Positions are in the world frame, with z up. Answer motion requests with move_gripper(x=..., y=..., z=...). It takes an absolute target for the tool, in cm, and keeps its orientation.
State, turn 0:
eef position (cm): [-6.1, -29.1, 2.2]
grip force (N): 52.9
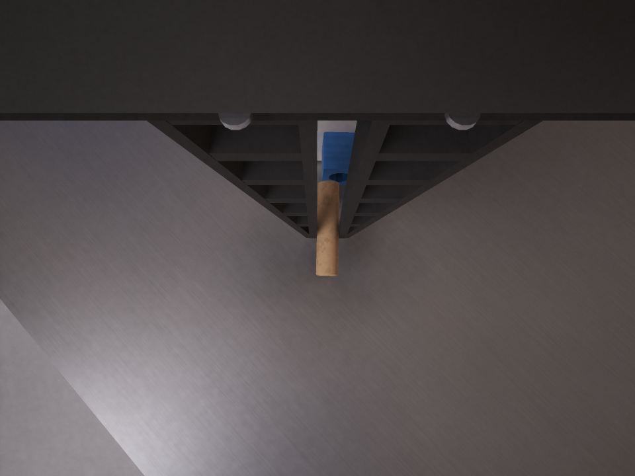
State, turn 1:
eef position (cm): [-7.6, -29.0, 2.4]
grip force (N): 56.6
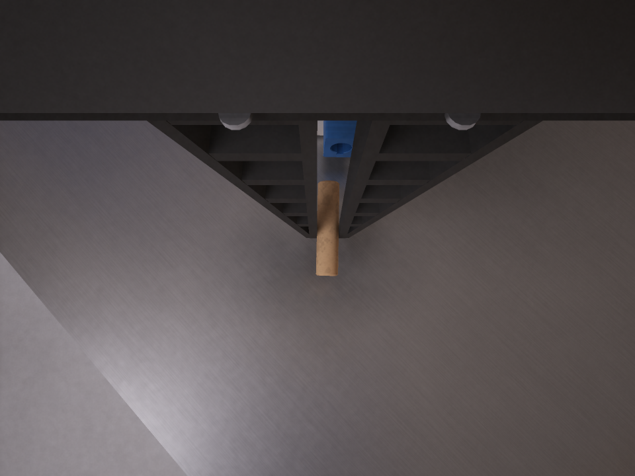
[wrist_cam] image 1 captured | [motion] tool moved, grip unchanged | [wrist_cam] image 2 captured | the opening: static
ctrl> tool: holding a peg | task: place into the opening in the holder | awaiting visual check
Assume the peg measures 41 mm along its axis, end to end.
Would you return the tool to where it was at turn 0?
move_gripper(x=-6.1, y=-29.1, z=2.2)
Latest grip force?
56.6 N
